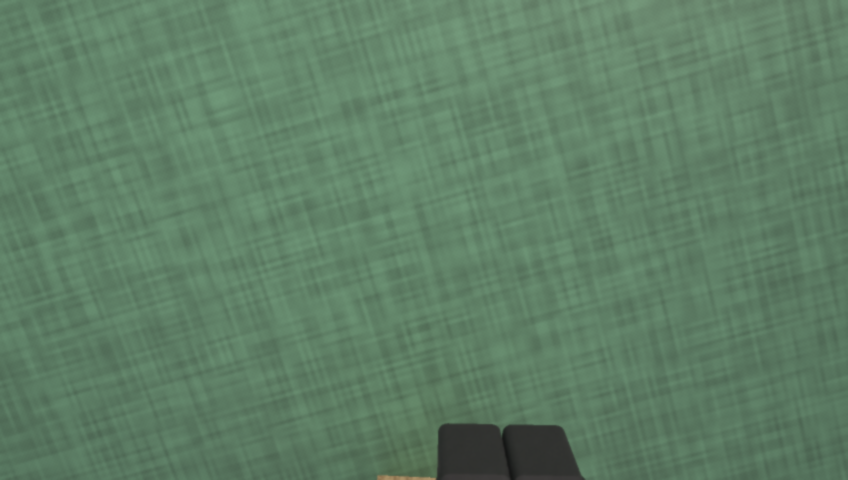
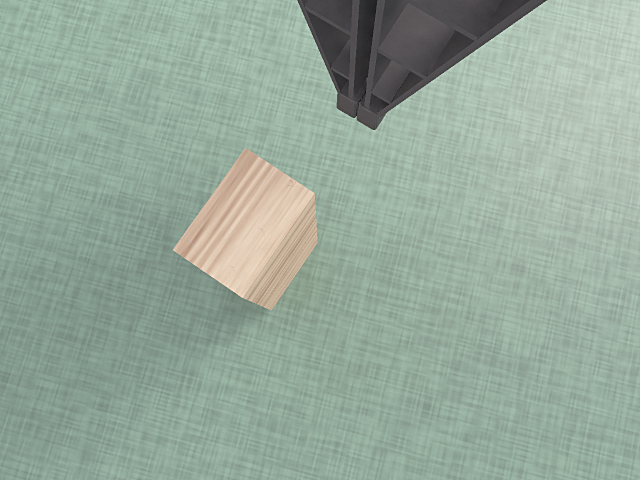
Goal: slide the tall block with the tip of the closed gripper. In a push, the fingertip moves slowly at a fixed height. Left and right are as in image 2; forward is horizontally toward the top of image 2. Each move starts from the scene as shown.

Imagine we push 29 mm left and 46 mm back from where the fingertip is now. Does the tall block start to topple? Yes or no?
Yes

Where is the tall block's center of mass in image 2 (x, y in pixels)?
(261, 245)

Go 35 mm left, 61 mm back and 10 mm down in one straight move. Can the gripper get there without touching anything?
No

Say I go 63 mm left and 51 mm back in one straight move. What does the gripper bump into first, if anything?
The tall block
